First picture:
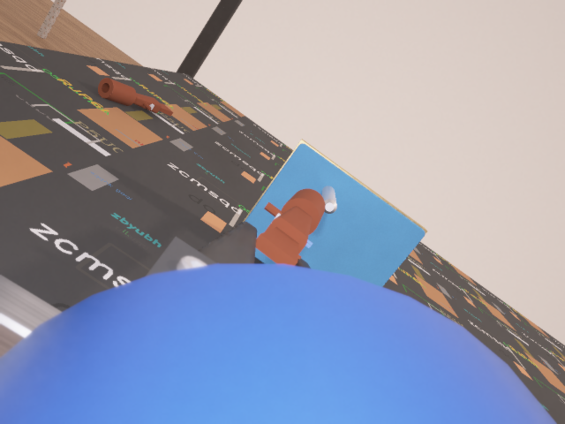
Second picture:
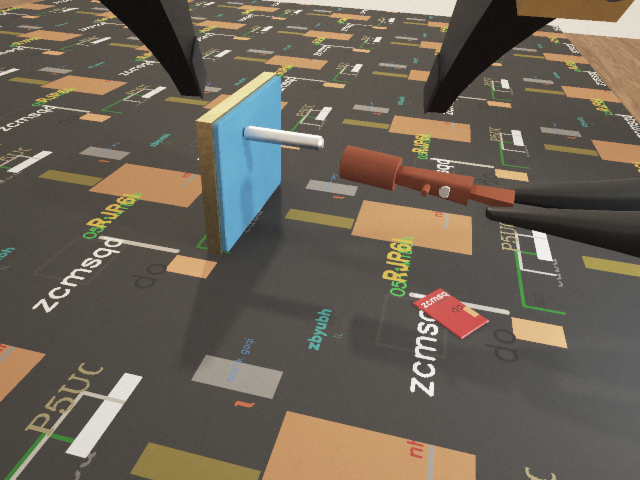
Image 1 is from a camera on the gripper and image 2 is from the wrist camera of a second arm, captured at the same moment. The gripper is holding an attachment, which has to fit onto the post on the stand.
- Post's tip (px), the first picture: (329, 207)
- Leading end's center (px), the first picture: (307, 205)
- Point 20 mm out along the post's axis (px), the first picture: (330, 217)
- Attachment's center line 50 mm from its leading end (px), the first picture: (288, 233)
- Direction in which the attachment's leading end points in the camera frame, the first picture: [0.18, -0.19, 0.97]
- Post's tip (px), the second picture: (323, 143)
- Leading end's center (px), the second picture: (344, 161)
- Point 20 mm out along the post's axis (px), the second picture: (365, 149)
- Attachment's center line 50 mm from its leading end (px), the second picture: (456, 188)
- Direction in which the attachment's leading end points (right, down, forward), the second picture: [-0.93, -0.26, 0.25]
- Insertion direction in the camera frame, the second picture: [-0.96, -0.18, 0.19]
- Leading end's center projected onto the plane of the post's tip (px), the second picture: (317, 157)
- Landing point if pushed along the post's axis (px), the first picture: (308, 200)
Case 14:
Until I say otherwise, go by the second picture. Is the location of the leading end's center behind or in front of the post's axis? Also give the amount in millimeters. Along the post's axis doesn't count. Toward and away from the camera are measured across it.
In front, 7.6 mm
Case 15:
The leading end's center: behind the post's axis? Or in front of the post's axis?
In front
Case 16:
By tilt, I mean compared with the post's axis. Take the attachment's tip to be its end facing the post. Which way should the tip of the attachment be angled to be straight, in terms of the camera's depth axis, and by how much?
Toward the camera, 4°
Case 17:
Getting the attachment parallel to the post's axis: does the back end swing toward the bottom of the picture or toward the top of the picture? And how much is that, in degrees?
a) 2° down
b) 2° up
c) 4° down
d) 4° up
d
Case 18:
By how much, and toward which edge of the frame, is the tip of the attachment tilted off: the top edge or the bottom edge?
4° toward the top edge
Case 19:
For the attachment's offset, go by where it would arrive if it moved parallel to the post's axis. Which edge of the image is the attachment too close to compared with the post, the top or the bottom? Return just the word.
bottom
